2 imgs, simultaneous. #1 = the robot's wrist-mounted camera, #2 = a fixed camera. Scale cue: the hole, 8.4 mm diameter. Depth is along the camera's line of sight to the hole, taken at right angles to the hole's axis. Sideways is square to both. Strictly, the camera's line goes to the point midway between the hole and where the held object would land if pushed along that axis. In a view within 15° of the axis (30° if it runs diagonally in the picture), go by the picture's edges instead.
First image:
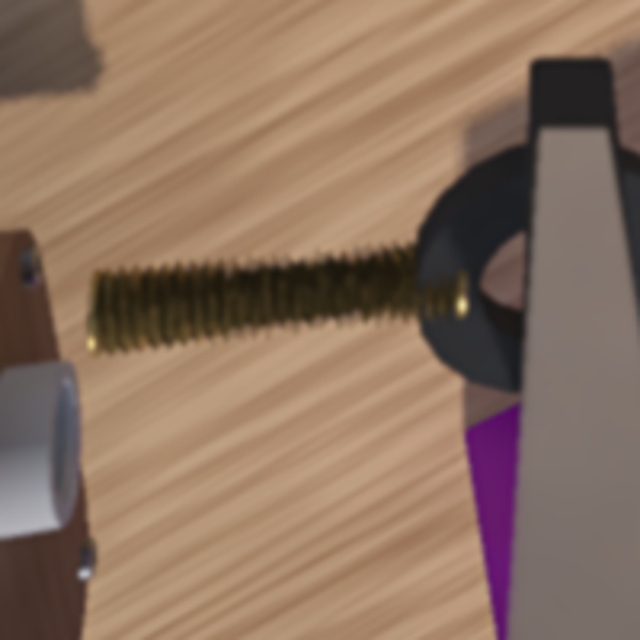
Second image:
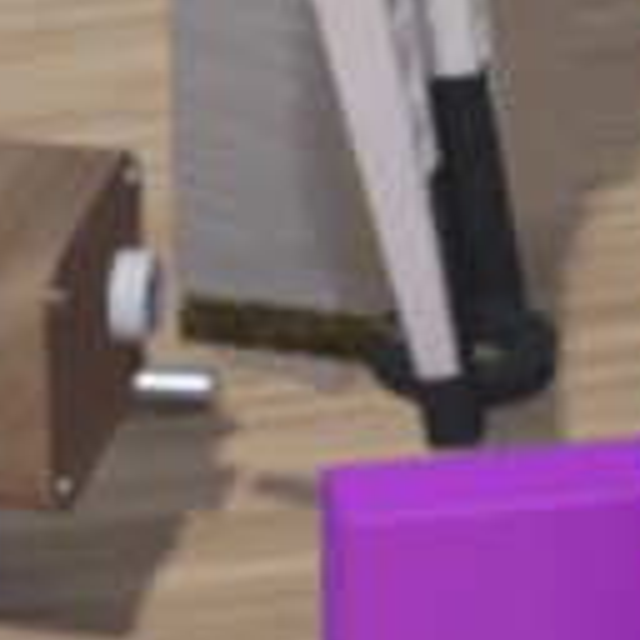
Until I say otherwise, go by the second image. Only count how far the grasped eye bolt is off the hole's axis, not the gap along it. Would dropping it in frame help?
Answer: No
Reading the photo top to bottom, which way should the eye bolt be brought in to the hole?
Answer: Toward the top
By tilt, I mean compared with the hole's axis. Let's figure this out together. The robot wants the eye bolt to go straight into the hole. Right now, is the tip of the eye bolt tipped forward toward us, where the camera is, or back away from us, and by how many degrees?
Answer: Back away from us, 2.6 degrees.
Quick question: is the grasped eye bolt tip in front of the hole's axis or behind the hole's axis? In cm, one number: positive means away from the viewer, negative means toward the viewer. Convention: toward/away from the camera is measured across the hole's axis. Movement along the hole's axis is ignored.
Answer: 1.02
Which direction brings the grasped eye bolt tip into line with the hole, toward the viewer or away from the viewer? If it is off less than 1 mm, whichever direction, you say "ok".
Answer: Toward
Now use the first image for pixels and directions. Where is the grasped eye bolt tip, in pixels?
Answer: [93, 312]
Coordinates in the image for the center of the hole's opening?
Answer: [66, 440]
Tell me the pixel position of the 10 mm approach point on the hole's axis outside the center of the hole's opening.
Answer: [181, 422]
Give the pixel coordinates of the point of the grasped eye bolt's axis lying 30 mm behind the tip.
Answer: [417, 280]
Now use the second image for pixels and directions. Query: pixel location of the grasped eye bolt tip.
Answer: [184, 315]
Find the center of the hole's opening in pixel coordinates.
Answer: [154, 298]
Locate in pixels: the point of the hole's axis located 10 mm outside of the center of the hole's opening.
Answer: [219, 305]
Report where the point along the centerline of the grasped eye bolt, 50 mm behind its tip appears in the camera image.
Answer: [505, 358]
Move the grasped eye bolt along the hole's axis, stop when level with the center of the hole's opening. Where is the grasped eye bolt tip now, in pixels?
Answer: [168, 313]
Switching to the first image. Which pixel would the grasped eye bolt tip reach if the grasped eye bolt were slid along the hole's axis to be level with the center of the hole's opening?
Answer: [65, 316]
